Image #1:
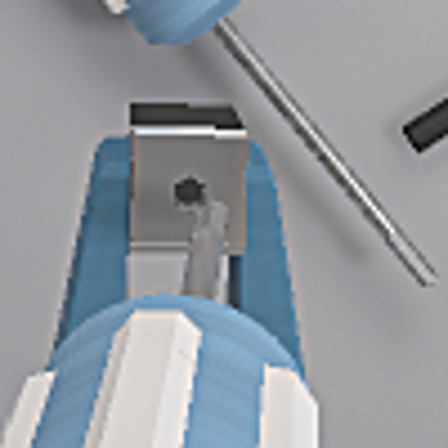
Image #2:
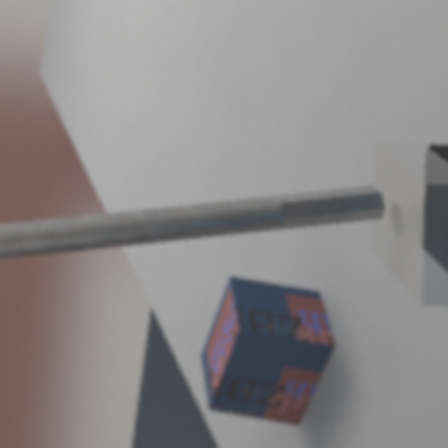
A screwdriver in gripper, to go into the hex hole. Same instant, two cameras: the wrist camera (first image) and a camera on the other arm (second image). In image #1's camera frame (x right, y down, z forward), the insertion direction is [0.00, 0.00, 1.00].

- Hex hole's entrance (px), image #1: (189, 194)
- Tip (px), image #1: (212, 214)
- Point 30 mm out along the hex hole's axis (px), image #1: (205, 255)
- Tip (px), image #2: (379, 201)
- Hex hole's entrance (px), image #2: (396, 219)
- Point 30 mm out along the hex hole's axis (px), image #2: (84, 207)
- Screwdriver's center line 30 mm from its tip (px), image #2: (67, 234)
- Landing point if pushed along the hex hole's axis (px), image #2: (403, 202)
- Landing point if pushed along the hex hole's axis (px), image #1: (211, 209)
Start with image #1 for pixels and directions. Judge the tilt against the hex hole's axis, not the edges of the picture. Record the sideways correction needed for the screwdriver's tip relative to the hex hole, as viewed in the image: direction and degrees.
Left, 6°
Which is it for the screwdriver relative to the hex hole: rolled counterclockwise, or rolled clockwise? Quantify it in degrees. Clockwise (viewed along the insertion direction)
Unclear from this view: somewhere between 31 deg clockwise and 3 deg counterclockwise. I'd look again from closer, or from another side.
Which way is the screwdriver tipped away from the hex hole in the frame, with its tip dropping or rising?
rising
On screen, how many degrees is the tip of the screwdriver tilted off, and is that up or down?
6°, up
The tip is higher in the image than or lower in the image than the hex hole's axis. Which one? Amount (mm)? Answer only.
Lower, 1.5 mm
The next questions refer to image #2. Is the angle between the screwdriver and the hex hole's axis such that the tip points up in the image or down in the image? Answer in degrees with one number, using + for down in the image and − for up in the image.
-8
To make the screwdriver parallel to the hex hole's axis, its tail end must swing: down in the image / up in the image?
Up
